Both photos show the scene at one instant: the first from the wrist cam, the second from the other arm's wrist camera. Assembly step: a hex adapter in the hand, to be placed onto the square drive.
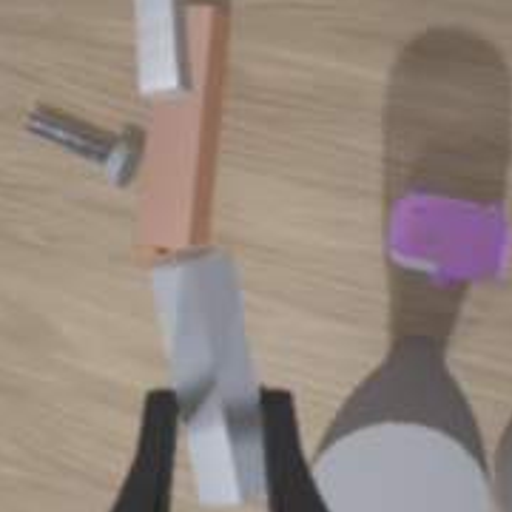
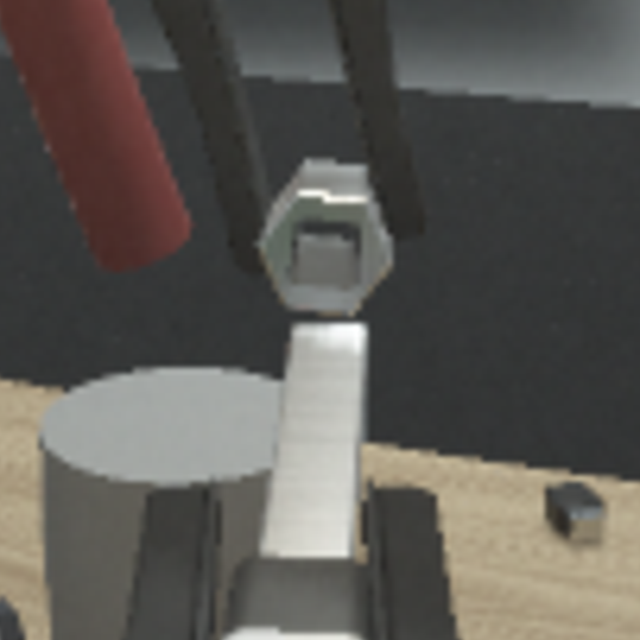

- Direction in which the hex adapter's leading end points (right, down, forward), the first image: [-0.19, -0.97, -0.14]
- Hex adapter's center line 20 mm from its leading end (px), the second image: [327, 229]

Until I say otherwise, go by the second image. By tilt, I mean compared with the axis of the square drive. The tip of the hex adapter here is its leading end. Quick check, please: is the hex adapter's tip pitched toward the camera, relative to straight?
Yes

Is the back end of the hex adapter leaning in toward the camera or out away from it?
away

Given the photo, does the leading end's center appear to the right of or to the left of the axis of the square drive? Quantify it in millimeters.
1.3 mm left
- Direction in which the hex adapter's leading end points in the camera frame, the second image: [-0.03, 0.00, -1.00]
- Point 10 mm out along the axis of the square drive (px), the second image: [333, 311]
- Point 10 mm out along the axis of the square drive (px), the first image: [171, 160]
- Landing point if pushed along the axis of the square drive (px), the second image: [312, 361]
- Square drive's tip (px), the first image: [166, 93]

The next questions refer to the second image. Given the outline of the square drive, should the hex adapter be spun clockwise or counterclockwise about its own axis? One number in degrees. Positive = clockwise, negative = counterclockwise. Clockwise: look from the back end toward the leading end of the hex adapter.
6
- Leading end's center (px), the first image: [187, 254]
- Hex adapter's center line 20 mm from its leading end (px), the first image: [213, 381]
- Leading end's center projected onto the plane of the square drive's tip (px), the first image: [175, 92]
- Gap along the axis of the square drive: 24.0 mm
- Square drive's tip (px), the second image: [329, 359]
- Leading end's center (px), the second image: [325, 254]
